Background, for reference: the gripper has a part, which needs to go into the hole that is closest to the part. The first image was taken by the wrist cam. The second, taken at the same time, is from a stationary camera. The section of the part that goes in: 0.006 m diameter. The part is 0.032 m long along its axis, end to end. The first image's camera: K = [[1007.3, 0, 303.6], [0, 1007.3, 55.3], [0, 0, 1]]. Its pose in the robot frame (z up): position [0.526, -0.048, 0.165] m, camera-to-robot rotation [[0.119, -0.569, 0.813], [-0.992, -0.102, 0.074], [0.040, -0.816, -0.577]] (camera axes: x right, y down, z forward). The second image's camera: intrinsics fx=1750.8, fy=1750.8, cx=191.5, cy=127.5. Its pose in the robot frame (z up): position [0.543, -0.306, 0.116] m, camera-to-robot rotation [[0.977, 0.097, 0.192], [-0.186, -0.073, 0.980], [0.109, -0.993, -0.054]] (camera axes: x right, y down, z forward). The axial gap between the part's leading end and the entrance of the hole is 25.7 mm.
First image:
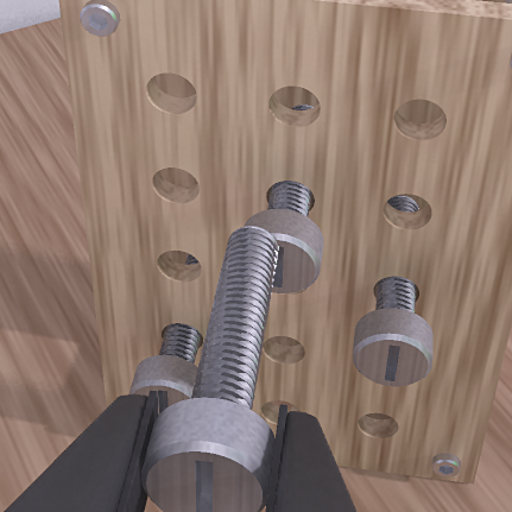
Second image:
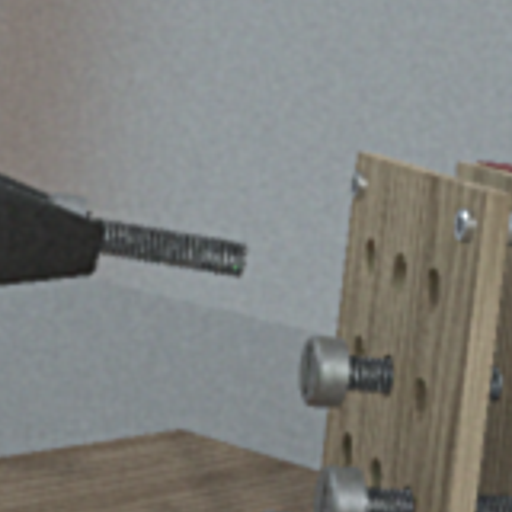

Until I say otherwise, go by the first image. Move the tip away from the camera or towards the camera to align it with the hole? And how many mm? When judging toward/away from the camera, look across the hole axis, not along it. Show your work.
The first image: tip at (253, 244), hole at (294, 106)
The second image: tip at (242, 260), hole at (398, 273)
Let g be the gap along the axis, d the offset away from the first image's camera, and s the offset to the right in the first image
s ≈ -1.4 mm
In the first image it looks 16.3 mm out along the axis: 0.62 g + 0.78 d + 0.01 s = 16.3
In the second image it looks 24.9 mm out along the axis: 0.95 g + 0.08 d - 0.3 s = 24.9
Solving: g = 25.7 mm, d = 0.5 mm
Final answer: 0.5 mm towards
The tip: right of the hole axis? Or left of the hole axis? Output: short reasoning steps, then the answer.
Tip at (253, 244), hole at (294, 106)
Gap along the axis ≈ 25.7 mm
Pushed straight in, it lands at (283, 106)
Its miss has a component of 10.4 px left
Scale that way ≈ 7.43 px/mm
Offset = 10.4 / 7.43 = 1.4 mm
Final answer: left
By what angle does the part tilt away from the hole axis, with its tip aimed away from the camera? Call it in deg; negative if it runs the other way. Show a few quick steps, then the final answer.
If it were straight, the part would be seen about 47° from end-on
It's seen about 42° from end-on
Its back end leans 47 - 42 = 5° towards the camera, so its tip points away from the camera
Final answer: +5
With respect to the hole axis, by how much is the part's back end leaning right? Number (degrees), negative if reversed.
+1
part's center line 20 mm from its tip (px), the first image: (225, 382)
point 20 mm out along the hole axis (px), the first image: (273, 210)
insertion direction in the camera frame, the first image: [0.12, -0.57, 0.81]
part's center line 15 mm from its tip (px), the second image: (151, 245)
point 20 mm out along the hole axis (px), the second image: (278, 263)
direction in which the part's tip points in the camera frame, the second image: [0.96, 0.18, 0.22]
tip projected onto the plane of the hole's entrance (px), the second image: (396, 273)
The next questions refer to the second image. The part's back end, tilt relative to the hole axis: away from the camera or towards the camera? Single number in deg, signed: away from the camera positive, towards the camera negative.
-2
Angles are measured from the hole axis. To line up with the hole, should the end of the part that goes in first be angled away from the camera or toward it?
toward
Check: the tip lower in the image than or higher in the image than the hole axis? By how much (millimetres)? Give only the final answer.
0.0 mm
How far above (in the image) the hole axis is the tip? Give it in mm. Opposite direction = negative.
0.0
